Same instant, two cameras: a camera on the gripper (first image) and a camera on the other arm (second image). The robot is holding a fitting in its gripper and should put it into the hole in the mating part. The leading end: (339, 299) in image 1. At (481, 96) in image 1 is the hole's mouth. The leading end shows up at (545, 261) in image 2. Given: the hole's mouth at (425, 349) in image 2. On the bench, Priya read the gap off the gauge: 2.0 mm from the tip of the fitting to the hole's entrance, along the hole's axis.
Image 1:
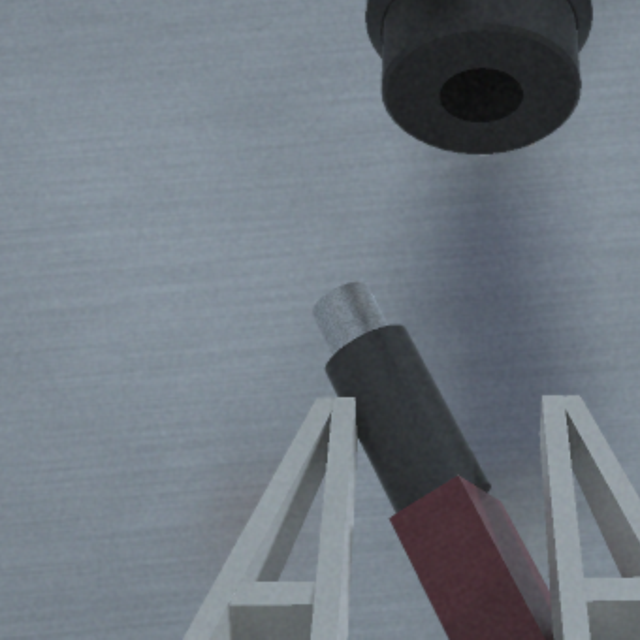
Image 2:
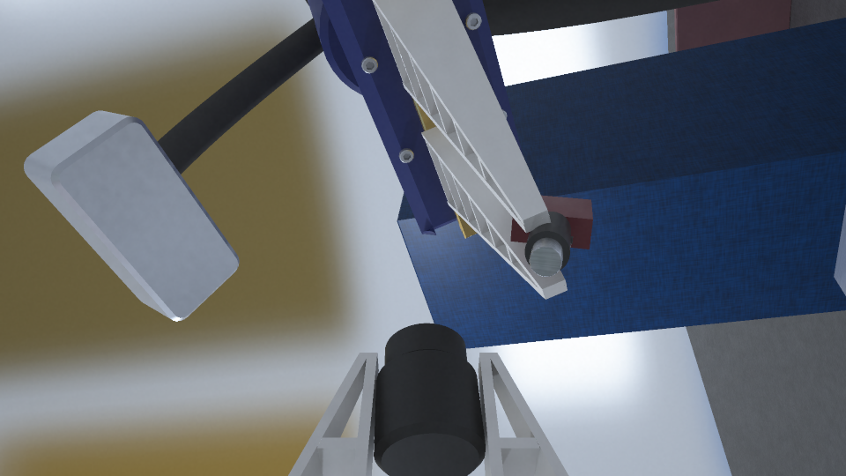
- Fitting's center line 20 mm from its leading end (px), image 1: (437, 486)
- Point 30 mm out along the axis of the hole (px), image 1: (492, 447)
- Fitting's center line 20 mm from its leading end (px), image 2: (550, 233)
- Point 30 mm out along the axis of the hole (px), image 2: (421, 249)
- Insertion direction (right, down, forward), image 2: [0.04, 0.63, -0.77]
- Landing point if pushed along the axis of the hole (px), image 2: (547, 269)
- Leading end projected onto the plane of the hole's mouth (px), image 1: (340, 281)
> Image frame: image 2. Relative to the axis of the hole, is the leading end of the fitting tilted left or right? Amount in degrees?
11 degrees left
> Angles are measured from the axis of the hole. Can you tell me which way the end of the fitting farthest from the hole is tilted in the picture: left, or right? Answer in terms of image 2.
Right
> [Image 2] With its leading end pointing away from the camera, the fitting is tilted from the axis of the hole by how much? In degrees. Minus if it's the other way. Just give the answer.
-26
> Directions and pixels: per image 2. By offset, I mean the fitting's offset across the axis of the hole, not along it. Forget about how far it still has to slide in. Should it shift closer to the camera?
No
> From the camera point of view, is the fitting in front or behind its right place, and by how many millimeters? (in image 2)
In front, 17.0 mm
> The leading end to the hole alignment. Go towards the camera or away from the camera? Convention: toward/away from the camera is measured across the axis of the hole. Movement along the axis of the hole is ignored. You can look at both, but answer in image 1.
Towards
